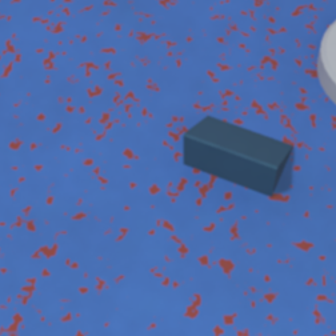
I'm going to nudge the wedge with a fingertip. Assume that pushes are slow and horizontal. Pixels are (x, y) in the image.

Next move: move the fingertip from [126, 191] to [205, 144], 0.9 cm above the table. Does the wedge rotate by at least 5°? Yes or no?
Yes

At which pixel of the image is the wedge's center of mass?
[236, 153]

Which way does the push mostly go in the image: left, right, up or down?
right
